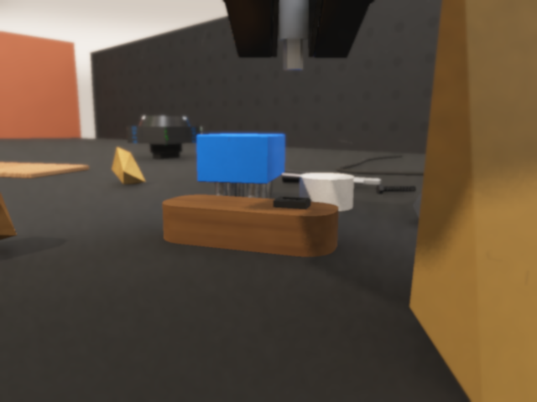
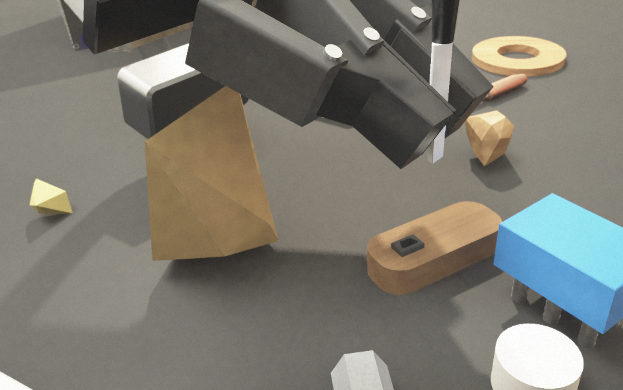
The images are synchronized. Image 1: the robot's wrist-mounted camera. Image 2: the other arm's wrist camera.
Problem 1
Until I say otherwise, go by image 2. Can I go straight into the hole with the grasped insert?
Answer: Not yet. Roll the grasped insert 18° clockwise, as seen from its top. Shift the grasped insert 6.9 mm to the left and 4.6 mm away from the viewer. Then push it straight in.
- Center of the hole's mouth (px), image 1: (292,198)
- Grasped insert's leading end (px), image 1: (293,69)
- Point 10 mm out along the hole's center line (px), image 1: (293,162)
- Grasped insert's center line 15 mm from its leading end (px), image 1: (293,12)
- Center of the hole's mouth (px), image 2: (407,242)
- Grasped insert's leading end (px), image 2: (434,158)
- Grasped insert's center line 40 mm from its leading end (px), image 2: (444,21)
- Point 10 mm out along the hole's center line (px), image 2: (408,218)
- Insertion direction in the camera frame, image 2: [0.06, 0.83, 0.56]
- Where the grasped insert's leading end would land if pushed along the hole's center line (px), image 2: (428,252)
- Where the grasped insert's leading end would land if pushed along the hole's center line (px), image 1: (291,193)
